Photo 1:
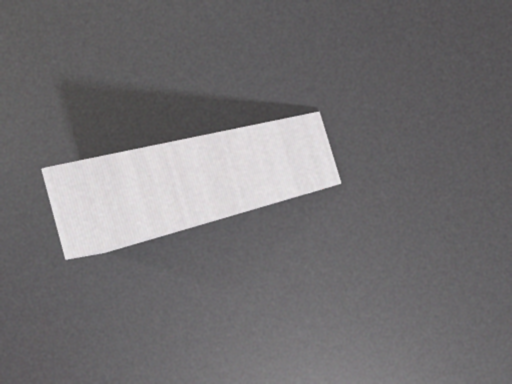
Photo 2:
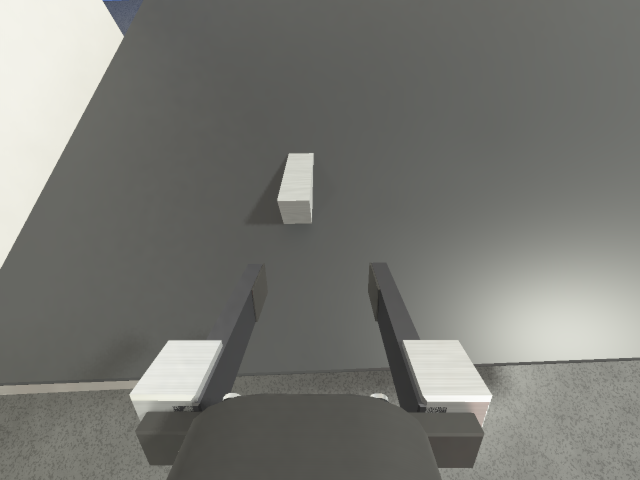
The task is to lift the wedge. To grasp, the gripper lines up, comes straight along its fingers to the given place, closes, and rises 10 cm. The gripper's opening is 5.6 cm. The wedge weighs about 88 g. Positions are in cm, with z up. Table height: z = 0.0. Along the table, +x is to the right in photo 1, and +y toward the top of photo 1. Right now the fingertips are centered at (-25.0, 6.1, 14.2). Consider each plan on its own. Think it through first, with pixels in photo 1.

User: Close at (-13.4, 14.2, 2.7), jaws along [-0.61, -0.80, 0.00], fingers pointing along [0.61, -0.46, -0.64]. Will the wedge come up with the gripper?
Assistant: Open fingertips: (59, 222) and (145, 112)
Their height above the table: 2.7 cm
Way in: clear.
The fingers overlap it by 2.1 cm from their tips.
They meet a corner or a slope.
That's too steep for friction to hold.
Answer: No.

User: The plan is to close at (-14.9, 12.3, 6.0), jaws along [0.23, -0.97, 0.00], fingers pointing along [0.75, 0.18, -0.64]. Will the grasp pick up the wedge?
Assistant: Open fingertips: (12, 132) and (45, 294)
Their height above the table: 6.0 cm
Way in: clear.
Between the pads: nothing. They close 1.0 cm short of it.
Answer: No

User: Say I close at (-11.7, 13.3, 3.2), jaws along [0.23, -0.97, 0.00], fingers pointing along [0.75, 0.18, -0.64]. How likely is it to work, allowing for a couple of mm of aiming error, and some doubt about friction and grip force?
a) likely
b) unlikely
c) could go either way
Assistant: Open fingertips: (126, 120) and (157, 258)
Their height above the table: 3.2 cm
Way in: clear.
The fingers overlap it by 3.3 cm from their tips.
Width at the pads: 3.4 cm
Once gripped, the pads press on it head-on.
Weight: about 88 g
Center of mass: (172, 189)
The pads can hold that.
Answer: a

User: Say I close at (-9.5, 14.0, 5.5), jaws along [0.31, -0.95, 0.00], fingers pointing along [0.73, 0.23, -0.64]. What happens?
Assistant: Open fingertips: (167, 90) and (215, 241)
Their height above the table: 5.5 cm
Way in: clear.
Between the pads: nothing. They close 1.8 cm to the side of it.
Answer: The fingers miss it, and close on air.

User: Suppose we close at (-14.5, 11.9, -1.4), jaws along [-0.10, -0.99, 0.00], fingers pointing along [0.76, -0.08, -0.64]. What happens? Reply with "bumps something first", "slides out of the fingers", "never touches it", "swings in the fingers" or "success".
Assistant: Open fingertips: (96, 284) and (110, 168)
Their height above the table: -1.4 cm
Way in: a finger hits the table at (38, 156).
Answer: bumps something first
